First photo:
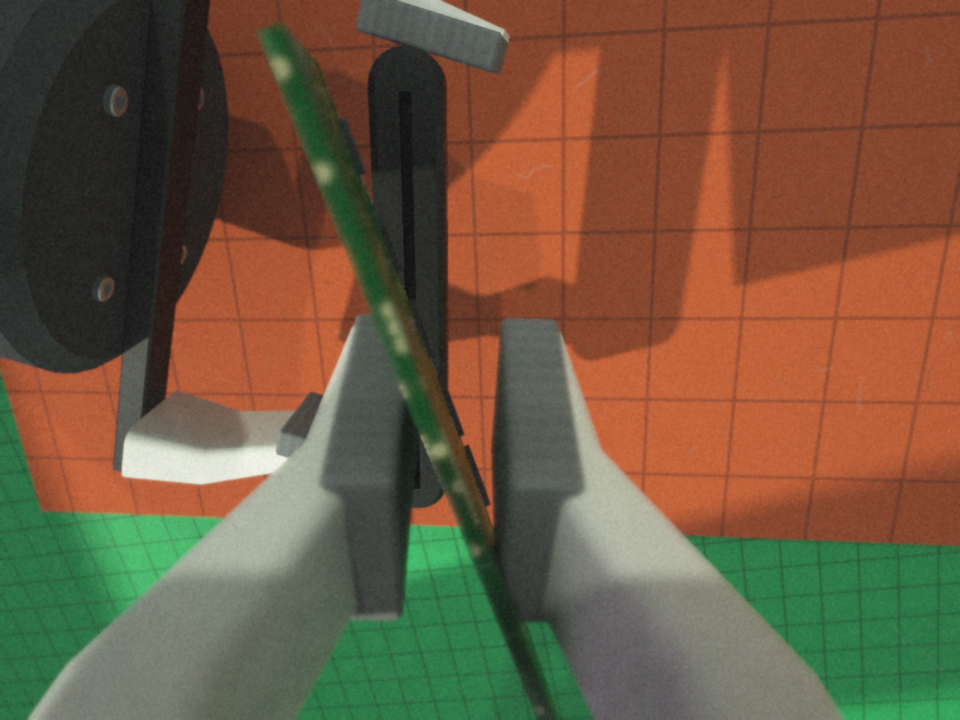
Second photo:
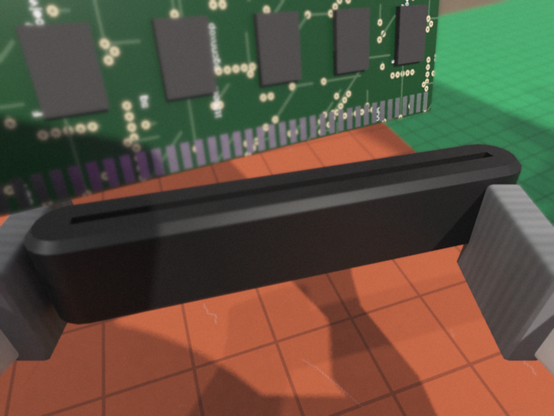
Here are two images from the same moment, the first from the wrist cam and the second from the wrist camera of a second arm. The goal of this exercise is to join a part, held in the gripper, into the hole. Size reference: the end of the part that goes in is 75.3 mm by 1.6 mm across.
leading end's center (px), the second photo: [272, 148]
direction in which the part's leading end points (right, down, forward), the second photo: [0.08, 0.91, 0.40]

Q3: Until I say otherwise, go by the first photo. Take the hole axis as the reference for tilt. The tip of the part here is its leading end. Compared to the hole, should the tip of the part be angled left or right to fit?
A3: Right.

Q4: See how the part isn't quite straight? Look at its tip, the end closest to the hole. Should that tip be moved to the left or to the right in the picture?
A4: Right

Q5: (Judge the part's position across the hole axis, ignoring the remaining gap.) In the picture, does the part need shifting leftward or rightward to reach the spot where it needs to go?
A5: It needs shifting rightward.

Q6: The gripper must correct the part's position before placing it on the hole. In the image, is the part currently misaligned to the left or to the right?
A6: To the left
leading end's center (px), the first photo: [402, 295]
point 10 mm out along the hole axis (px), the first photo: [406, 330]
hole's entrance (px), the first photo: [410, 312]
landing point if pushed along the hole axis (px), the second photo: [273, 191]
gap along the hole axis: 7.8 mm
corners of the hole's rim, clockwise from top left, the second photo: [80, 216], [481, 152], [488, 157], [78, 223]

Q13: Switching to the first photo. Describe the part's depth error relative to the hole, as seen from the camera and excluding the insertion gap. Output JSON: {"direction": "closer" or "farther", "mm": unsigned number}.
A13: {"direction": "closer", "mm": 5.2}

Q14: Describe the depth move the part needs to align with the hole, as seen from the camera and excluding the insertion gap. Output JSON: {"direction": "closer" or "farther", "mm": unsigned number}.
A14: {"direction": "farther", "mm": 5.2}

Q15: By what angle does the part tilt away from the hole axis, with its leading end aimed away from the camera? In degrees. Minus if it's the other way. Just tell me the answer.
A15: 3.2

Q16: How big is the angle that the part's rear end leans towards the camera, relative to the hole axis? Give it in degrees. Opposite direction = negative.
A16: 3.2
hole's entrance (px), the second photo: [304, 183]
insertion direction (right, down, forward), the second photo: [0.03, 0.84, 0.55]
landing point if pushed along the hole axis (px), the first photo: [405, 282]

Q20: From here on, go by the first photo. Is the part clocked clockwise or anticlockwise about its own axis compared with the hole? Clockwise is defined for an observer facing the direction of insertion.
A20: anticlockwise
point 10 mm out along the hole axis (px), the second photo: [304, 129]
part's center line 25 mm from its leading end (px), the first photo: [416, 344]

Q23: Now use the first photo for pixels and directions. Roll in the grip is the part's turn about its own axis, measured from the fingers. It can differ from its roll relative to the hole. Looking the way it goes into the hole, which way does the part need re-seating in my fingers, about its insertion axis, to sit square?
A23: Clockwise

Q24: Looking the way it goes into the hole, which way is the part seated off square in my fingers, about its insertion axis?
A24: Counterclockwise
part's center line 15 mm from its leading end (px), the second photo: [263, 46]
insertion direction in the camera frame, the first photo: [-0.01, -0.38, 0.93]
